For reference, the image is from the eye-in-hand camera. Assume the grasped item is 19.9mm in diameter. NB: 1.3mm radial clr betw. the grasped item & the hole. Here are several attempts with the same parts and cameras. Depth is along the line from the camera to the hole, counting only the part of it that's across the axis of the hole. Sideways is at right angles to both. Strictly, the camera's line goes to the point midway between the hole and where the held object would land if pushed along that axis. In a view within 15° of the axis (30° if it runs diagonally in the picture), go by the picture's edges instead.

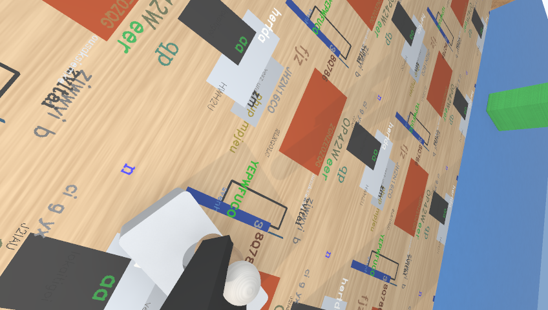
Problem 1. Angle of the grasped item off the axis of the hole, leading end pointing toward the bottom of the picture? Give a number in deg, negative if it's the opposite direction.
0
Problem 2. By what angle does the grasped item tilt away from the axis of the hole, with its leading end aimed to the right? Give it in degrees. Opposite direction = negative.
0
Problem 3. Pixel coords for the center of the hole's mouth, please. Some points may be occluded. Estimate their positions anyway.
[200, 258]
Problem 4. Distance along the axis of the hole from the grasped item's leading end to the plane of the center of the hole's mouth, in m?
0.0110 m

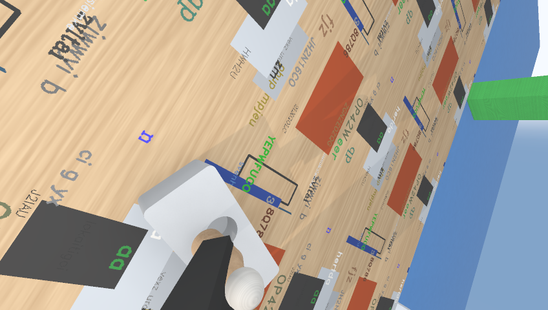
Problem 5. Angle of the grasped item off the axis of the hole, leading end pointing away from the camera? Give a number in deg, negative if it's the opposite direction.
-1
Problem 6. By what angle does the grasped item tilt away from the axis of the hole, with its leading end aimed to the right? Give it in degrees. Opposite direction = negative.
0
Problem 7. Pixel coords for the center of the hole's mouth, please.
[221, 233]
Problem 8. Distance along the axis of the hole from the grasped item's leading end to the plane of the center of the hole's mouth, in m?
0.0020 m

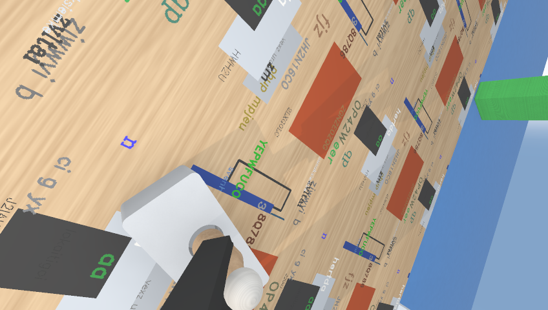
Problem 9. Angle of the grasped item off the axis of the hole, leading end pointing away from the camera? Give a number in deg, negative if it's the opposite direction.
0
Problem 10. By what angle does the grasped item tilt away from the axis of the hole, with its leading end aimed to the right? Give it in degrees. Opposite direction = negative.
0
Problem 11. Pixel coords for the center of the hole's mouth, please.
[206, 242]
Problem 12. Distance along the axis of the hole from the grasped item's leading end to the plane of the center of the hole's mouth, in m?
0.0025 m

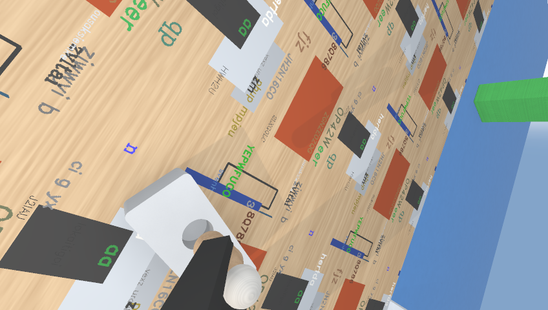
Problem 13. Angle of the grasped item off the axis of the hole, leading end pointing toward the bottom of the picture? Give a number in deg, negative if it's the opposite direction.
3
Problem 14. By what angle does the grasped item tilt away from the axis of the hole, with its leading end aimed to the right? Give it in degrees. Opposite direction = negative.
1
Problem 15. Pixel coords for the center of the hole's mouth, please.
[198, 234]
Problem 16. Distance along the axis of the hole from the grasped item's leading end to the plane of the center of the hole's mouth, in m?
0.0269 m

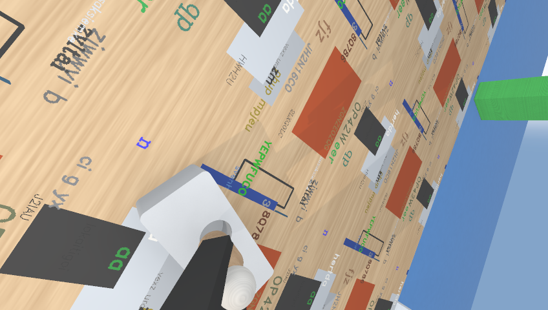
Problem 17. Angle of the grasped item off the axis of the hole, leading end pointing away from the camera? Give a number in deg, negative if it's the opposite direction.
9
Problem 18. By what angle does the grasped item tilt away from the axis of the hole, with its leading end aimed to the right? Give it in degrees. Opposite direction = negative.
4
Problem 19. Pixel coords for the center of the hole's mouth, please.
[216, 236]
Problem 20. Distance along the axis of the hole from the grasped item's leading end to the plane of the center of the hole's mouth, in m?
0.0087 m

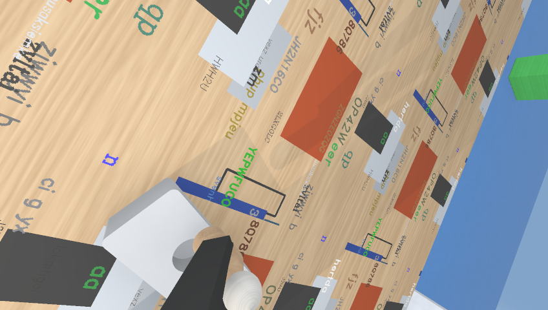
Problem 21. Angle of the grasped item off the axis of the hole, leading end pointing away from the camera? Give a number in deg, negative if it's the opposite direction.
-4
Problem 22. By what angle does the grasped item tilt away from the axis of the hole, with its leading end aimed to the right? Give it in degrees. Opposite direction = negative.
-2
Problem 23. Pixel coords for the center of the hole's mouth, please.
[191, 255]
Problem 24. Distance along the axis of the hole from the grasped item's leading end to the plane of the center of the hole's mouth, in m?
0.0075 m

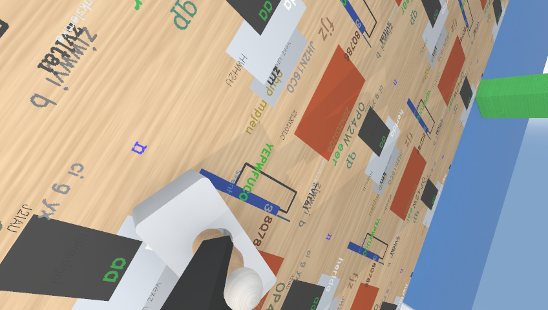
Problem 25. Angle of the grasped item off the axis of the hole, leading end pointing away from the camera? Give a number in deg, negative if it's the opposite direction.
0
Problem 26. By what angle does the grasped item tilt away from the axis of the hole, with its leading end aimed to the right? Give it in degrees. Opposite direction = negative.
0
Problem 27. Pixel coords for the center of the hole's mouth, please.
[216, 245]
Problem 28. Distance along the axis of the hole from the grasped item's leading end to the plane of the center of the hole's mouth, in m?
0.0010 m
